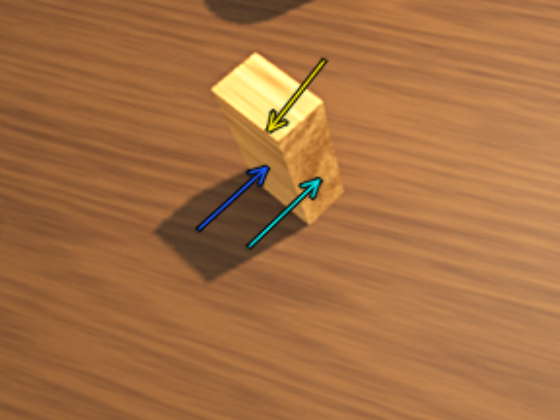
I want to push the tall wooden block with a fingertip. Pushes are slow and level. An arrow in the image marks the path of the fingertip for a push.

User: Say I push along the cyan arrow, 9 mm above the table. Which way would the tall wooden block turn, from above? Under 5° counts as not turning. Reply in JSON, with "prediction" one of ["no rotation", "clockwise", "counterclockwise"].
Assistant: {"prediction": "counterclockwise"}
